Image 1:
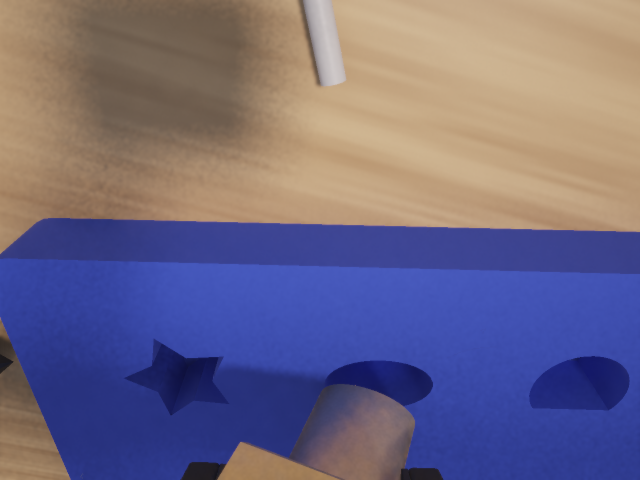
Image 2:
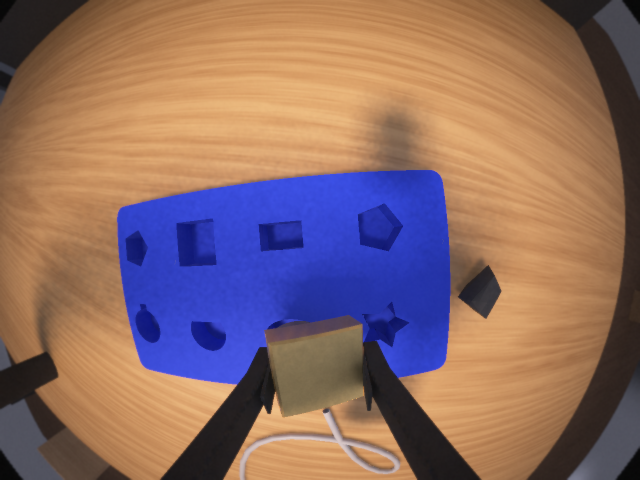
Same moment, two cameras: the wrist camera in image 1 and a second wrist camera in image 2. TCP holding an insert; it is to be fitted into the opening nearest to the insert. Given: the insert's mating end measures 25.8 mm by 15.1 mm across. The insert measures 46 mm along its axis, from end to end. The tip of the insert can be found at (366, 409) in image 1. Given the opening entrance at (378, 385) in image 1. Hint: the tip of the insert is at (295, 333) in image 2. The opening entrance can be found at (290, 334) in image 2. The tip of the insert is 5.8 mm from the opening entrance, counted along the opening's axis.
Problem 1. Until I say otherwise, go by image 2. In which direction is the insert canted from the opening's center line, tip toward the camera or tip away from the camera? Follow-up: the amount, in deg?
away, 8 degrees
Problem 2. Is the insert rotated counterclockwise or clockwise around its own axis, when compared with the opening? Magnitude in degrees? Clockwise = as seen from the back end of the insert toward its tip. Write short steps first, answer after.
Across its tip, its midline runs from (272, 337) to (317, 329)
Matched to the opening, that would run from (272, 337) to (317, 329)
So it's rolled about 0°
Final answer: 0 degrees
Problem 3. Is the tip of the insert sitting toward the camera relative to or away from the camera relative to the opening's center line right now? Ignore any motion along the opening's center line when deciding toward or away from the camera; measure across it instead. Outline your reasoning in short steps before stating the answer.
Image 2: tip at (295, 333), opening at (290, 334)
Image 1: tip at (366, 409), opening at (378, 385)
Let g be the gap along the axis, d the offset away from image 2's camera, and s the offset to the right in image 2
s ≈ 2.2 mm
In image 2 it looks -1.0 mm out along the axis: 0.42 g + 0.91 d - 0.02 s = -1.0
In image 1 it looks 5.6 mm out along the axis: 0.75 g - 0.55 d - 0.36 s = 5.6
Solving: g = 5.8 mm, d = -3.7 mm
Final answer: toward
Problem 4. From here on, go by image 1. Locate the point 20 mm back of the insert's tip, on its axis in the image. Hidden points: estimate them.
(342, 475)
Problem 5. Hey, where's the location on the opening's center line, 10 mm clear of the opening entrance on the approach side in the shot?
(382, 416)
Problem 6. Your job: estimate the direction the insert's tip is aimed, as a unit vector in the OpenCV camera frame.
[0.37, -0.45, 0.81]
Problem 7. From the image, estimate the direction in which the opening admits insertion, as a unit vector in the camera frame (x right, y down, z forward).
[0.02, -0.51, 0.86]
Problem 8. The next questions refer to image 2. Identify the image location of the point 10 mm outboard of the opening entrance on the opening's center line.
(288, 341)
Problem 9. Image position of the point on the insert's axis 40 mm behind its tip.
(317, 369)
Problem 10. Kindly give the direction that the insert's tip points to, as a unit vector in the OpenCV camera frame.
[-0.32, 0.01, 0.95]
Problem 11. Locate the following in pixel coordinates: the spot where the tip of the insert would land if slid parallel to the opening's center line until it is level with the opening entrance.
(296, 329)
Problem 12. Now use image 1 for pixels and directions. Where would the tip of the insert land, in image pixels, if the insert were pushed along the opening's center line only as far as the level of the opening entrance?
(364, 391)
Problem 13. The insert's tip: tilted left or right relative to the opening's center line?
right
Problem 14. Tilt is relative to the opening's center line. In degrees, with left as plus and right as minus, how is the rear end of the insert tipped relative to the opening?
+20°
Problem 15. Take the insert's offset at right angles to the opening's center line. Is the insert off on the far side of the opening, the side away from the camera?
Yes
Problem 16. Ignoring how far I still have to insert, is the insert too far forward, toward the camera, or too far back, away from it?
It's too far back.
